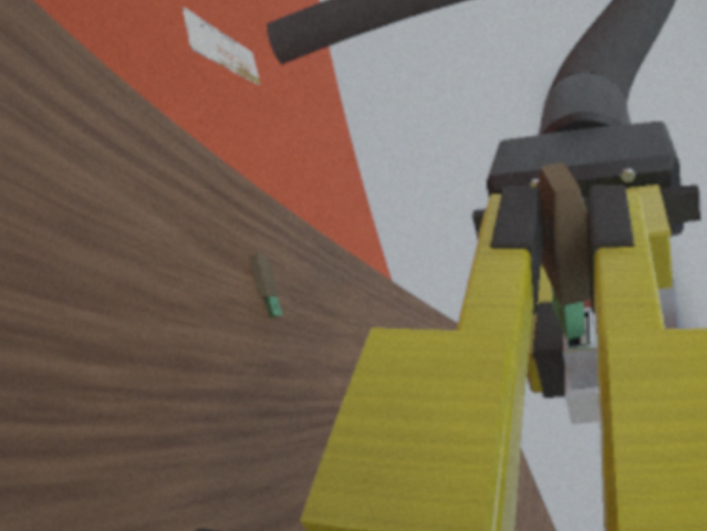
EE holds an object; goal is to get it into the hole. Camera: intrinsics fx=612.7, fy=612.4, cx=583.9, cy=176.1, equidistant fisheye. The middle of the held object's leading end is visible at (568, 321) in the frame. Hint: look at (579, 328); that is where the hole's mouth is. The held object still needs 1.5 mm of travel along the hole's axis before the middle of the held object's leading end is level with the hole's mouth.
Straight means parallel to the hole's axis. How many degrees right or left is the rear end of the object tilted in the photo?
5° right.
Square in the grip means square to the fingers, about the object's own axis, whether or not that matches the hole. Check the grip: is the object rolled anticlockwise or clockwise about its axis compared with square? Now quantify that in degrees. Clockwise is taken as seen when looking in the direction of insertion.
17° anticlockwise
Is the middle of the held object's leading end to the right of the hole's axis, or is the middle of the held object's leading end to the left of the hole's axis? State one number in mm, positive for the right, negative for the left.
-2.4
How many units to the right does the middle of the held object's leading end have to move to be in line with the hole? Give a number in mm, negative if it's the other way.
+2.4
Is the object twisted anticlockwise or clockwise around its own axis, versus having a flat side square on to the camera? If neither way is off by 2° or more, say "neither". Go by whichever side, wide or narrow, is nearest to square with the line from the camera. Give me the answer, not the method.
anticlockwise
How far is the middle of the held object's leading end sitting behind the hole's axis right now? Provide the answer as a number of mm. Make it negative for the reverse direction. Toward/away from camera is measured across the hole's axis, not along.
+1.3
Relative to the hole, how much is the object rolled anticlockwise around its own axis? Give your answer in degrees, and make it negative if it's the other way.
+17
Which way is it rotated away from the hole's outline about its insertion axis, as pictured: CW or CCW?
CCW
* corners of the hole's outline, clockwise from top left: (569, 312), (590, 310), (591, 345), (568, 347)
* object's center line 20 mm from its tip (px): (564, 253)
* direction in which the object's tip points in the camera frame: [0.03, 0.88, 0.47]
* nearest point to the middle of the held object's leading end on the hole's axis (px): (579, 323)
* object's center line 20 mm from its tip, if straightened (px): (555, 252)
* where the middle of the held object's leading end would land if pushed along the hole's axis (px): (569, 326)
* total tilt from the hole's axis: 5°
